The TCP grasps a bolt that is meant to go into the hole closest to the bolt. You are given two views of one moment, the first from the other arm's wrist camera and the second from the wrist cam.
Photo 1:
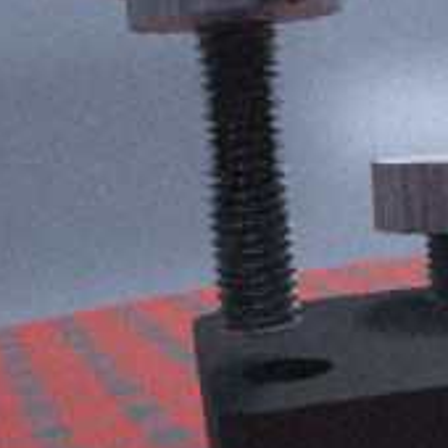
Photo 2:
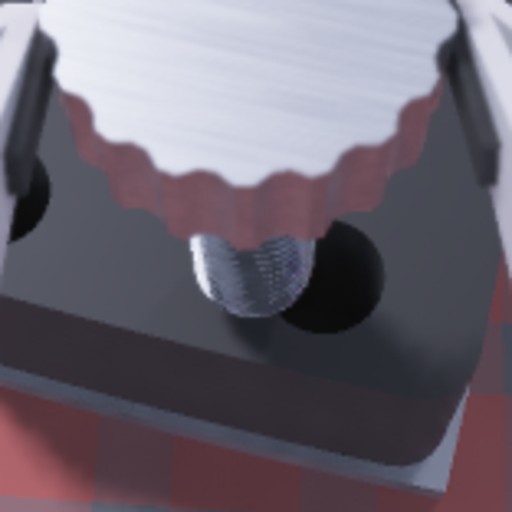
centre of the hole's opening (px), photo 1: (286, 370)
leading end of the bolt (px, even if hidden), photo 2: (254, 264)
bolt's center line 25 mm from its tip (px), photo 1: (248, 195)
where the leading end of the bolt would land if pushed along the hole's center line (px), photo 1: (264, 360)
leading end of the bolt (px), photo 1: (260, 327)
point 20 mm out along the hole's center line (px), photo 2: (329, 223)
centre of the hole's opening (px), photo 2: (324, 275)
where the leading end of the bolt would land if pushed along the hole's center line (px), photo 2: (254, 280)
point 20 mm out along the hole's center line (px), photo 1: (276, 261)
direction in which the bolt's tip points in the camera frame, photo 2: [0.03, 0.54, 0.84]
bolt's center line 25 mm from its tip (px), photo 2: (252, 193)
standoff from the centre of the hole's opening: 0.64 cm
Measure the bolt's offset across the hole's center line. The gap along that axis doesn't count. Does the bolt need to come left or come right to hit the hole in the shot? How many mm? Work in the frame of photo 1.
Right, 4.0 mm
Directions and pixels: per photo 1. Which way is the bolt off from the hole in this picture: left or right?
left
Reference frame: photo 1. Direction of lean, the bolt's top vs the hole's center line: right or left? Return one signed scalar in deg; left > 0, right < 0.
0
